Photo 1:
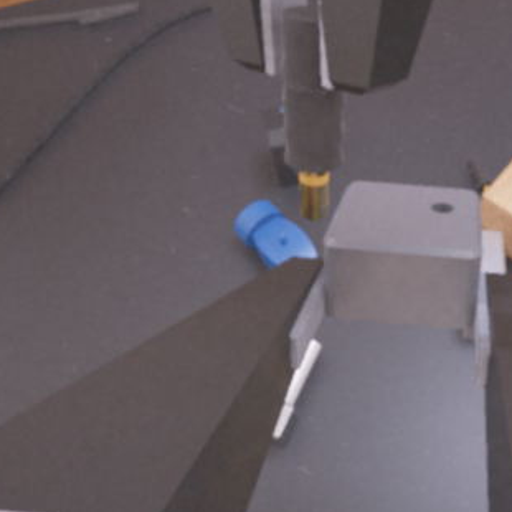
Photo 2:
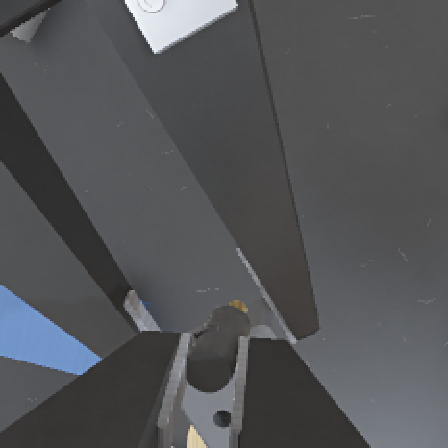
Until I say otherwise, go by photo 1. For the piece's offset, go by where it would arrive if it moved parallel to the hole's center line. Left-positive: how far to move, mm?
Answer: -22 mm
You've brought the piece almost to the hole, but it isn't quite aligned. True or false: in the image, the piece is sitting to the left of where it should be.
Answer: True
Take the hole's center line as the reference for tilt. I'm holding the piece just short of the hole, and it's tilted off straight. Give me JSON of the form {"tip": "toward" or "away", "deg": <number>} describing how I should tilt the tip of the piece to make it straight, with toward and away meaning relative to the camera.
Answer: {"tip": "toward", "deg": 6}
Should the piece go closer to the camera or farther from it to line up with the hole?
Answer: Farther
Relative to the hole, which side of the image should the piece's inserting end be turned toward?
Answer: Right
